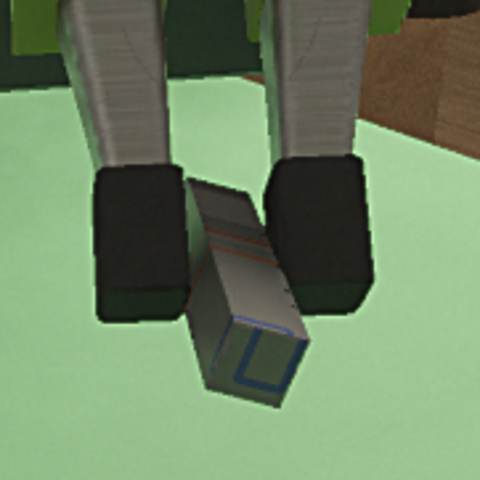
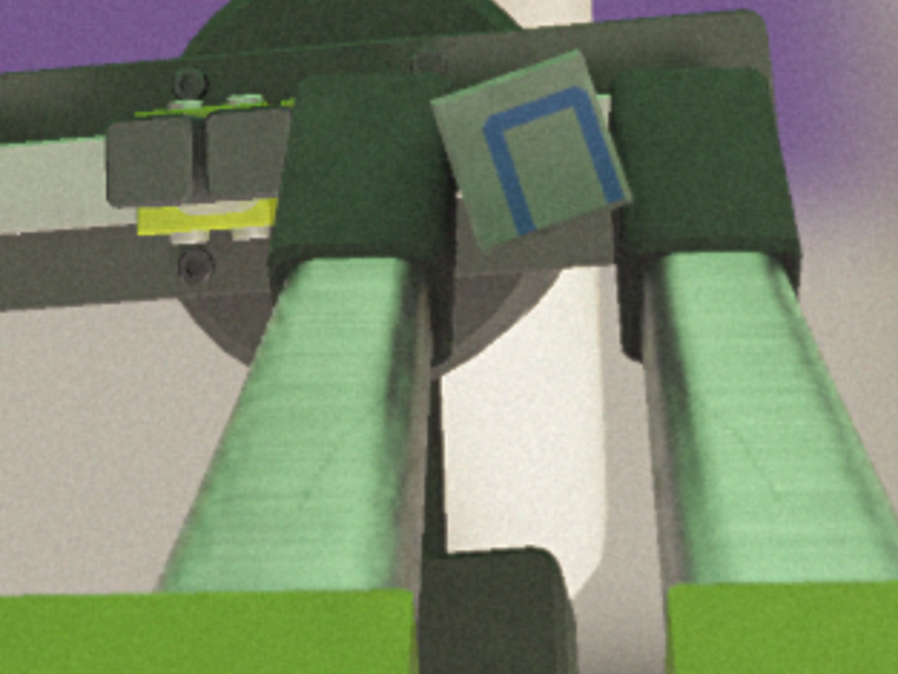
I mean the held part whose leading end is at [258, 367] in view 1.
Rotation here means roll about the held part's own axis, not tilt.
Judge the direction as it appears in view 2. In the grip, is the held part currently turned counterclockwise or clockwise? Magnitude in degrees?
Counterclockwise, 18.3°
